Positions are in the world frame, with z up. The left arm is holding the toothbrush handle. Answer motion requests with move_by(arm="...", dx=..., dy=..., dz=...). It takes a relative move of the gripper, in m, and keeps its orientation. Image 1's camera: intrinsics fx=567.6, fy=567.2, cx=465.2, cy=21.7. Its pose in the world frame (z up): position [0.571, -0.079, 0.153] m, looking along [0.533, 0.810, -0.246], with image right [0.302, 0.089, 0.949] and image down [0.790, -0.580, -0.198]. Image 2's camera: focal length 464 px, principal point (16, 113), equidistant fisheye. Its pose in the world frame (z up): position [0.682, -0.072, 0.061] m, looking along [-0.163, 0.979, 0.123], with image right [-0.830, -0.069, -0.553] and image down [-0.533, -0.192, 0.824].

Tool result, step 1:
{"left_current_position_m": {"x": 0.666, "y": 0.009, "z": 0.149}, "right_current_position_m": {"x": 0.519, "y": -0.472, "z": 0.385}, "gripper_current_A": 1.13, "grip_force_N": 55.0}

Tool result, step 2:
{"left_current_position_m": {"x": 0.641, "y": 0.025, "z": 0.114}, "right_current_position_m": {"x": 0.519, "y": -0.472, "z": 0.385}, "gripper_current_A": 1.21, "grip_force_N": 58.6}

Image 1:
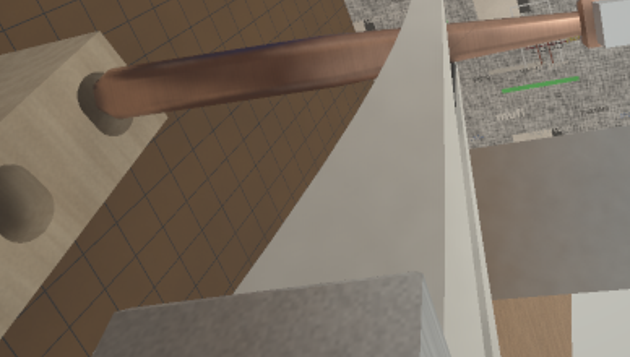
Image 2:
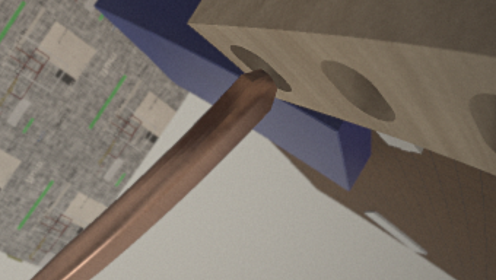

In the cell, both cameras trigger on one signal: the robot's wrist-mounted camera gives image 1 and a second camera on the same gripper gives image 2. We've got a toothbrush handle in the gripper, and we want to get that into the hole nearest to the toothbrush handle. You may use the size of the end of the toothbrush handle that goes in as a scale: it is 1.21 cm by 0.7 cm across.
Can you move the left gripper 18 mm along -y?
move_by(arm="left", dx=0.000, dy=-0.018, dz=0.000)

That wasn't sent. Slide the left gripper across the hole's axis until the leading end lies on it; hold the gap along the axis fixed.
move_by(arm="left", dx=0.003, dy=0.000, dz=0.000)

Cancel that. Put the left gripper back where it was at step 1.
move_by(arm="left", dx=0.025, dy=-0.016, dz=0.035)
